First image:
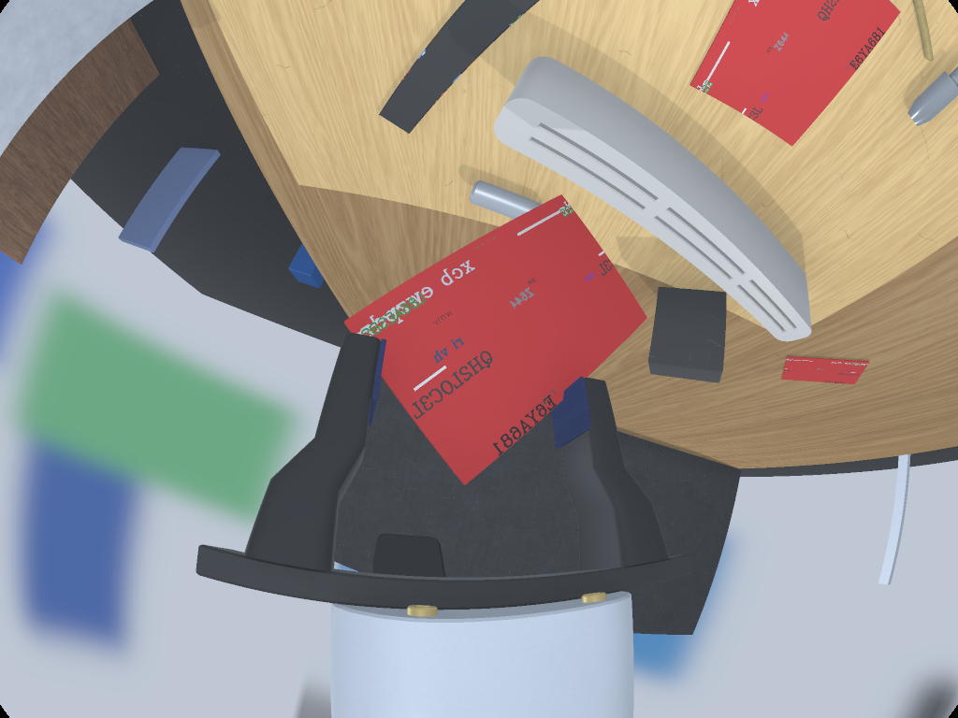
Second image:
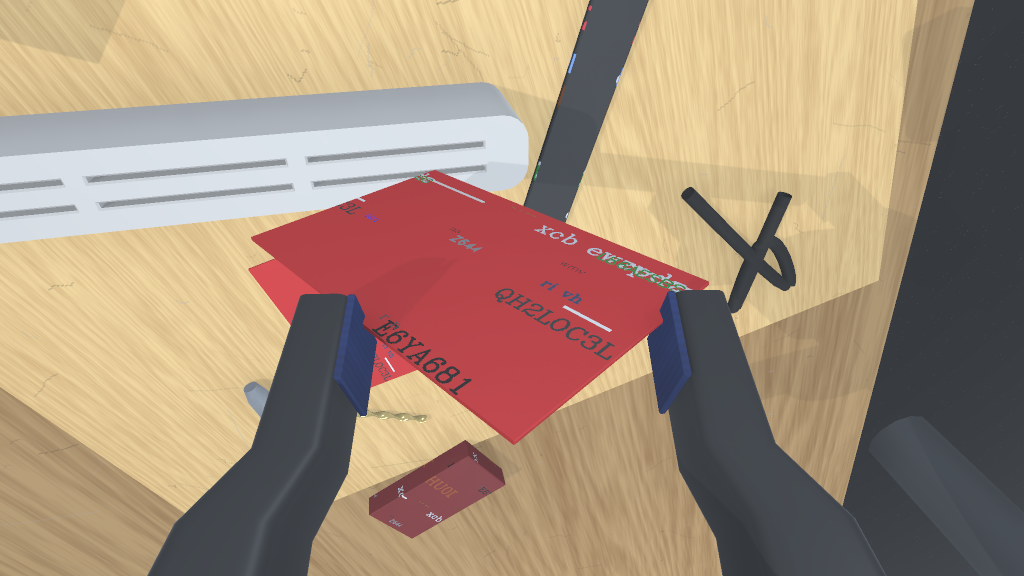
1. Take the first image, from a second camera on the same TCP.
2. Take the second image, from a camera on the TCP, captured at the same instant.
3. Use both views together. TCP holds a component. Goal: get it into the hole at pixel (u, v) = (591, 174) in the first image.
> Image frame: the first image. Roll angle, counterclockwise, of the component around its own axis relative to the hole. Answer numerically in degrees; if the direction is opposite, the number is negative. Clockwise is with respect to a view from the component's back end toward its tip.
0
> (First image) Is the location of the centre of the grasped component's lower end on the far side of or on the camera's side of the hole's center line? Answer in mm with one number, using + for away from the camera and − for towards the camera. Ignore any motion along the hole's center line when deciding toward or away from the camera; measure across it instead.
7.1
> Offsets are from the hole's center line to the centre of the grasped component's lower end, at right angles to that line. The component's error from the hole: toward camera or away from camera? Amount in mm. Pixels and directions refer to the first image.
Away from camera, 7.1 mm.
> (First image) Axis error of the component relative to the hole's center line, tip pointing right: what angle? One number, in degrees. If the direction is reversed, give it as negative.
29
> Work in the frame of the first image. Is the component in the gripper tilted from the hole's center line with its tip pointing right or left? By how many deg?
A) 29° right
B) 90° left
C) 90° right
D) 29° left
A
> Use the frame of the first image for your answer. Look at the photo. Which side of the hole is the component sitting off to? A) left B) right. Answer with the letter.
B
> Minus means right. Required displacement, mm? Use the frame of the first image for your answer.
11.2 mm
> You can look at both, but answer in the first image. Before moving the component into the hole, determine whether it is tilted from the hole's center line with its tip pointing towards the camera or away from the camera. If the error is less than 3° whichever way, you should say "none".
Away
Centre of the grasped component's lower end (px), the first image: (606,255)
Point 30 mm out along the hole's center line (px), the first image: (579,229)
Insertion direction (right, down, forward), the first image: [0.31, -0.91, 0.27]
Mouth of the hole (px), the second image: (397,152)
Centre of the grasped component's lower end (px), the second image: (352,201)
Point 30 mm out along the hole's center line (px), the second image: (403,193)
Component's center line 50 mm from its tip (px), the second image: (482,271)
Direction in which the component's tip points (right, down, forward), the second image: [-0.71, -0.39, 0.59]
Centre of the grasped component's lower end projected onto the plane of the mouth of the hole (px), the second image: (354,153)
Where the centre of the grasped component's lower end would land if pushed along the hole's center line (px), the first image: (616,192)
